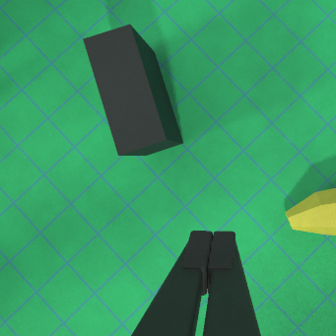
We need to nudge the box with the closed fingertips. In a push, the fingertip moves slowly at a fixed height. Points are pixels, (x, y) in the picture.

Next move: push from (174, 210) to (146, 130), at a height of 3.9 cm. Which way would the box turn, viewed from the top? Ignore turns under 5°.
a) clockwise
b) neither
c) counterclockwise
b
